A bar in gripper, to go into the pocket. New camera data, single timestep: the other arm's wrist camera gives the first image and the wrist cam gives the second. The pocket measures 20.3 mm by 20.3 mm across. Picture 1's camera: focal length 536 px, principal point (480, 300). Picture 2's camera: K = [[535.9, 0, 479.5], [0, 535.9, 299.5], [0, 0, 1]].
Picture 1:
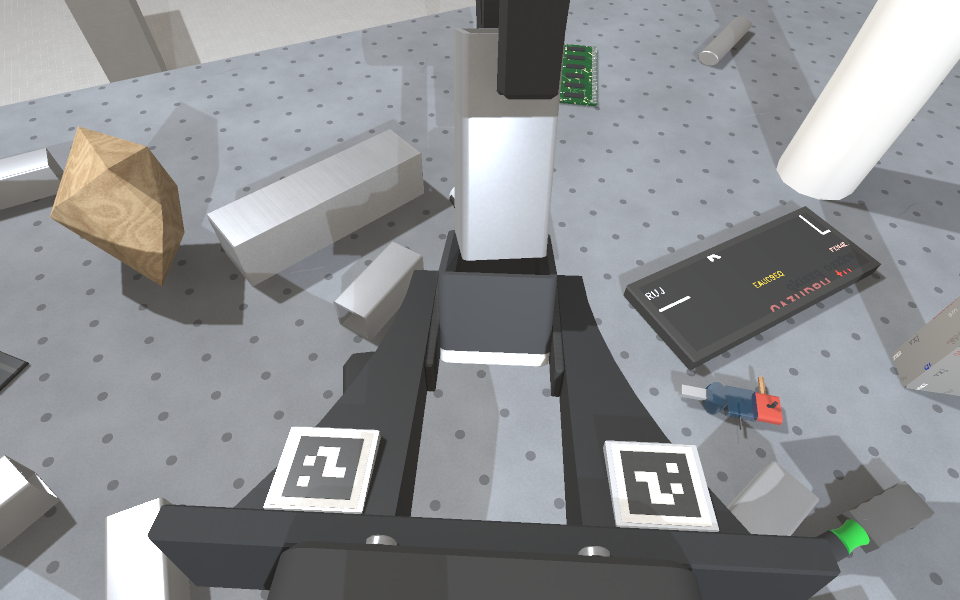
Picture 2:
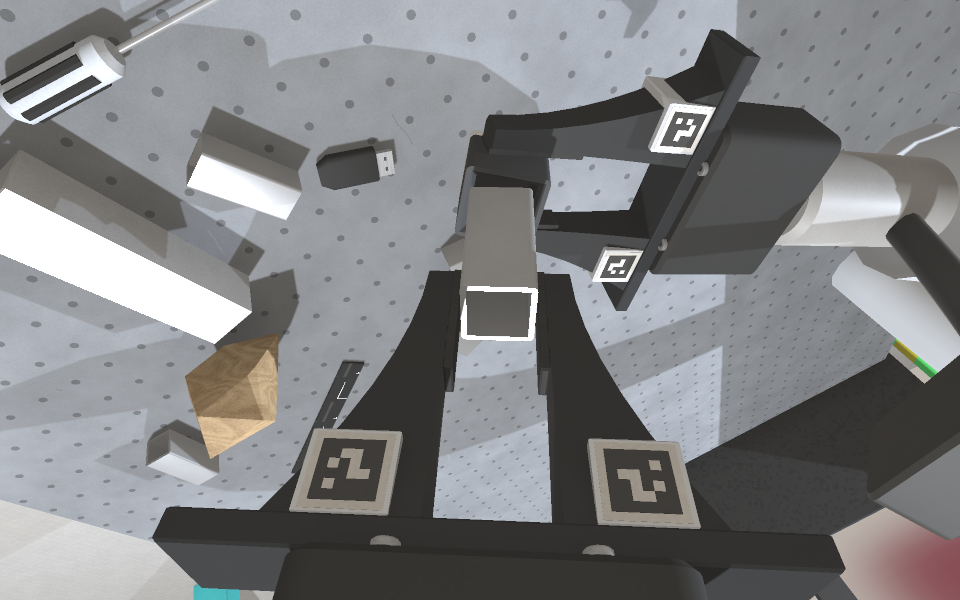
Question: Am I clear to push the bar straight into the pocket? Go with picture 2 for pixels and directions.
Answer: Not yet. Turn the bar 10.6° clockwise, as seen from its back end. Then guide it straight in.
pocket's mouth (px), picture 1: (498, 251)
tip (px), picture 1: (498, 241)
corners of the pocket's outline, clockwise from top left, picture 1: (461, 234), (537, 237), (541, 271), (454, 268)
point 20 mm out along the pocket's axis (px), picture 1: (501, 172)
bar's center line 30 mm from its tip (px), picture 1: (503, 116)
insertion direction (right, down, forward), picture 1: [-0.02, 0.87, 0.49]
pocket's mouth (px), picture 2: (501, 208)
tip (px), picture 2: (500, 213)
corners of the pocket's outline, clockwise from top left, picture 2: (476, 176), (538, 188), (523, 238), (465, 228)
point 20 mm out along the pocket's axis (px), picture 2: (499, 246)
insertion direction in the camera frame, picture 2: [0.04, -0.69, 0.72]
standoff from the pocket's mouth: 3 mm
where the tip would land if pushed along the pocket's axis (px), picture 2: (500, 209)
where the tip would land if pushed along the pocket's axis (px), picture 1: (498, 251)
